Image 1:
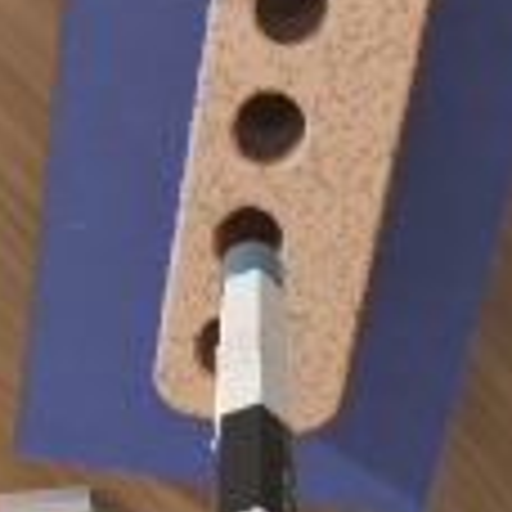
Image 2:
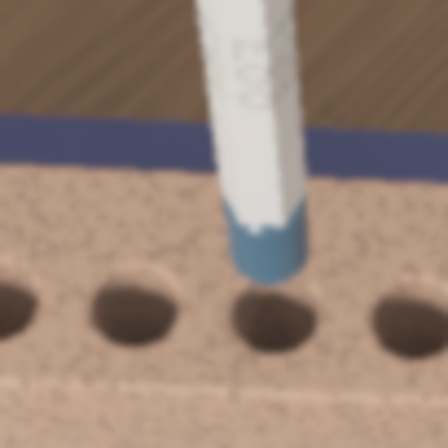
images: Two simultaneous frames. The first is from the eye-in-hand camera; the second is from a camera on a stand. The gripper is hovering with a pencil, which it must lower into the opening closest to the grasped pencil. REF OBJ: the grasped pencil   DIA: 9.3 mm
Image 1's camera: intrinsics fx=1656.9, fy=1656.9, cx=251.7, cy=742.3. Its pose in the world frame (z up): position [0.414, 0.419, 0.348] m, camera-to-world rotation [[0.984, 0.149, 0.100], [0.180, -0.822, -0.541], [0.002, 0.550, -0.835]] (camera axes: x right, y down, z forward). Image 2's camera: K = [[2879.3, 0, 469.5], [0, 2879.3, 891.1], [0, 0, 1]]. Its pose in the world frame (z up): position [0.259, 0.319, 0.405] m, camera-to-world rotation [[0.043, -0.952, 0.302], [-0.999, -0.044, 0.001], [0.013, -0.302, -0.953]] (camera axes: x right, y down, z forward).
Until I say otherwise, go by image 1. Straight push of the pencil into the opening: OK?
Yes. It's lined up and straight, so slide it straight in.
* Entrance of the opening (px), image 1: (249, 243)
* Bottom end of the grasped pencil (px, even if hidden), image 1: (252, 271)
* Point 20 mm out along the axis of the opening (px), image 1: (249, 286)
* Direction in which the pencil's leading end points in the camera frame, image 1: [0.00, -0.55, 0.83]
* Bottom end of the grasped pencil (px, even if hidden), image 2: (270, 253)
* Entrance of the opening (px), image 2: (275, 311)
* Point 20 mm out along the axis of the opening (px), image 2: (265, 223)
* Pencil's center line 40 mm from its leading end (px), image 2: (249, 52)
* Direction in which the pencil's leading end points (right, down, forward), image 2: [-0.01, 0.30, 0.95]
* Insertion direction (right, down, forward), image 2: [-0.01, 0.30, 0.95]
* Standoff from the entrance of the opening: 12.8 mm
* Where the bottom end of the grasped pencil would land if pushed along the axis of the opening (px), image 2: (276, 308)
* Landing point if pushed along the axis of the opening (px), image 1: (252, 244)
